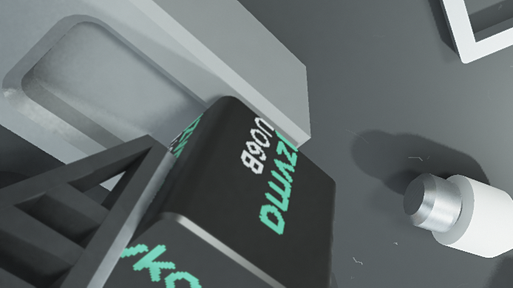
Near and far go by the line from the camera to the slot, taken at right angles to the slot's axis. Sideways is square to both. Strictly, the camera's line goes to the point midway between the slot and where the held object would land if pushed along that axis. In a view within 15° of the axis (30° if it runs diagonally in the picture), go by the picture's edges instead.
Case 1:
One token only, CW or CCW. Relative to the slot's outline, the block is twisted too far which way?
CCW
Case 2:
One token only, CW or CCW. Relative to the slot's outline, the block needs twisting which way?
CW
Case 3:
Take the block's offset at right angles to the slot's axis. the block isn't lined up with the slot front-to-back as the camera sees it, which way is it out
back, away from the camera
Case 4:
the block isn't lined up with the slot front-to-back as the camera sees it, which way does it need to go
forward, toward the camera
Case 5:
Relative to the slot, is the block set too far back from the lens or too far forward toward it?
Too far back from the lens, 2 mm.
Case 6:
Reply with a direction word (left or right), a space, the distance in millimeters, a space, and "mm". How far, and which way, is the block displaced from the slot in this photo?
right 26 mm
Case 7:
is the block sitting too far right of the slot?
yes
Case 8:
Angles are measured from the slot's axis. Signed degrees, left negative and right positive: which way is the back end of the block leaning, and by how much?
-7°
